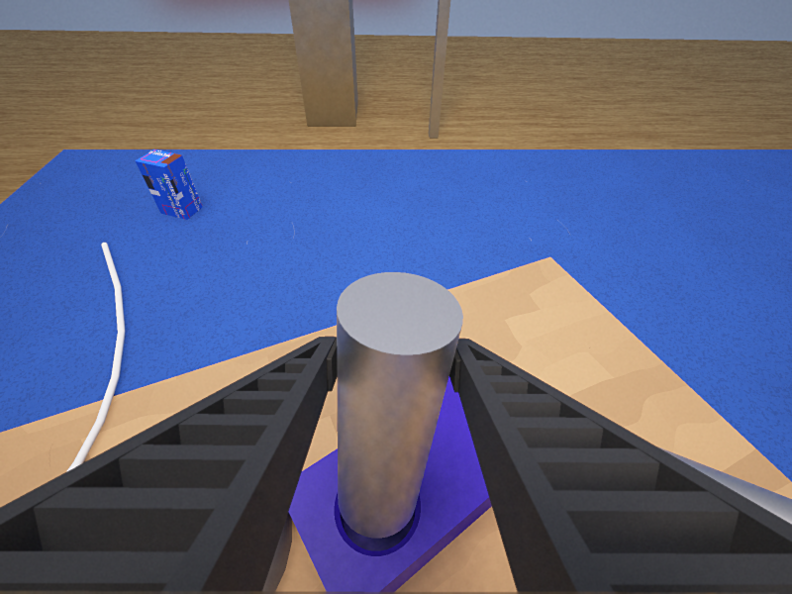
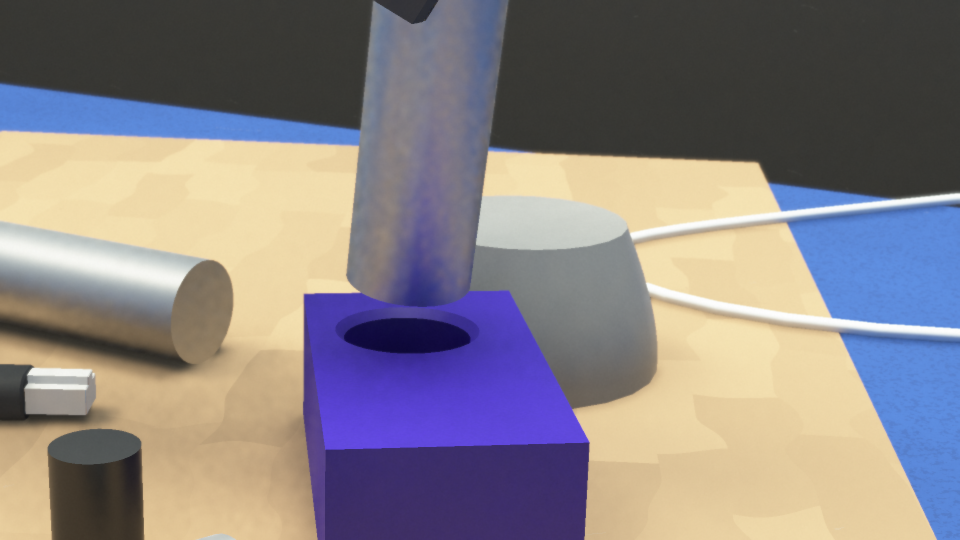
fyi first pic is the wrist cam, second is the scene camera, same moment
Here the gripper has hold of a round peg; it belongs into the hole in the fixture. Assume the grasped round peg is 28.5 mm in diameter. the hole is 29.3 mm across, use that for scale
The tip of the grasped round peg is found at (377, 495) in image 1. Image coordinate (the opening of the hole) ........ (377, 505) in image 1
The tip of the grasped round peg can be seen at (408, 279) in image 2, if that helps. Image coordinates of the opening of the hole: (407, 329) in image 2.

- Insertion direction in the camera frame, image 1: [-0.02, 0.69, 0.72]

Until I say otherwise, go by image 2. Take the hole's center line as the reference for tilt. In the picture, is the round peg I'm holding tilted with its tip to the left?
Yes

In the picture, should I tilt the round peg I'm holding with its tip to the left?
No

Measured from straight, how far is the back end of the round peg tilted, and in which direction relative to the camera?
8°, toward the camera

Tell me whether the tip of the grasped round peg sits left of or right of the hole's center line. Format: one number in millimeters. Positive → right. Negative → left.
0

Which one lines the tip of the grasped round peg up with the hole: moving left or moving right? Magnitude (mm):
0 mm
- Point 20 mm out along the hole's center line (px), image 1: (376, 487)
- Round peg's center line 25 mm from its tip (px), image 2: (420, 177)
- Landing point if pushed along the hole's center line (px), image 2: (407, 329)
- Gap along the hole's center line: 12 mm
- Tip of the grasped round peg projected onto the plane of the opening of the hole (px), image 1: (378, 505)
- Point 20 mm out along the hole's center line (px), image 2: (409, 246)
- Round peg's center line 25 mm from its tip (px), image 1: (382, 458)
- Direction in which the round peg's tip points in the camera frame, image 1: [-0.10, 0.79, 0.61]
